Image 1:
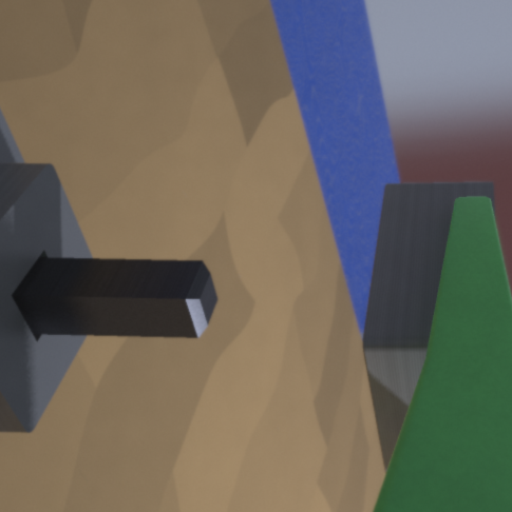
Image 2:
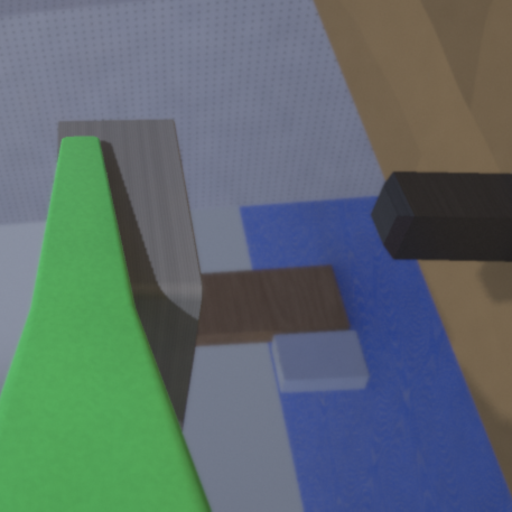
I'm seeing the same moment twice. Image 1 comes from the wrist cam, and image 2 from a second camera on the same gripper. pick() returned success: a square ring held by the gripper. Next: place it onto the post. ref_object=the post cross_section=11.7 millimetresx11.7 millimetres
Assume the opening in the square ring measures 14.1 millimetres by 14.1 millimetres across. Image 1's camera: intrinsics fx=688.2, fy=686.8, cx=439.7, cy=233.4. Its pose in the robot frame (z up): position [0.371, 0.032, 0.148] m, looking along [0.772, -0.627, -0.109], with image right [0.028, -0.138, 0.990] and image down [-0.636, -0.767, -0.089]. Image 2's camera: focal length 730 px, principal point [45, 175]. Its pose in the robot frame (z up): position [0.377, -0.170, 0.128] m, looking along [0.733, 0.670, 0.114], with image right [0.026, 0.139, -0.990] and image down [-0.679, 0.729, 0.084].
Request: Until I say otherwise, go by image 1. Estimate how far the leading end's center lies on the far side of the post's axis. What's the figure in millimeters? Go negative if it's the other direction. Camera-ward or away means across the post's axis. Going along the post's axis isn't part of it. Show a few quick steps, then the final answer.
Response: Image 1: leading end at [386, 330], post at [209, 299]
Image 2: leading end at [177, 277], post at [383, 215]
Let g be the gap along the axis, d the offset away from image 1's camera, and s the offset downward in image 1
s ≈ 5.5 mm
In image 1 it looks 33.0 mm out along the axis: 0.94 g + 0.33 d - 0.01 s = 33.0
In image 2 it looks 11.9 mm across the axis (down is positive): -1.0 d + 0.03 s = 11.9
Solving: g = 39.3 mm, d = -11.7 mm
=> -11.7
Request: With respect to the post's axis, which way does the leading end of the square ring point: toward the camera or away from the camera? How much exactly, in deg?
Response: Away, 2°
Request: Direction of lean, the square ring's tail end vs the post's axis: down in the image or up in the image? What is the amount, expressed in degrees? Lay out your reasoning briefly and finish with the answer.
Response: Leading end at [386, 330]
10 mm back along its center line: [437, 329]
If it were straight, that would be at [437, 331]
The difference has a component of 1.5 px up in the image
At about 5.19 px/mm, that's 1.5 / 5.19 = 0.3 mm
Its tail end leans asin(0.3 / 10) = 2° that way, so its leading end points down in the image
=> Up, 2°
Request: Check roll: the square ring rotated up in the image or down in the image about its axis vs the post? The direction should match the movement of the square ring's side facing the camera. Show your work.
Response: Across its leading end, its midline runs from [375, 423] to [394, 256]
Matched to the post, that would run from [375, 421] to [394, 258]
So it's rolled about 2° down in the image
=> Down
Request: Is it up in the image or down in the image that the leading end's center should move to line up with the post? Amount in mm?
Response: Up, 5.5 mm
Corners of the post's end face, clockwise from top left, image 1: [210, 273], [218, 299], [207, 325], [199, 299]
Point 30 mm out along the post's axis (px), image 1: [349, 302]
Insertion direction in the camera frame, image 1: [-1.00, -0.02, 0.02]
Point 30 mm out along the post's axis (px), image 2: [222, 212]
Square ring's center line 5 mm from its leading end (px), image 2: [149, 277]
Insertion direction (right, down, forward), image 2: [1.00, 0.02, -0.02]
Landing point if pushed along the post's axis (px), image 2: [395, 281]
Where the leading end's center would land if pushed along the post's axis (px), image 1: [186, 325]
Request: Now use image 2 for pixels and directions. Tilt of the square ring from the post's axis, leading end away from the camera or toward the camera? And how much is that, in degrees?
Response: Toward, 2°
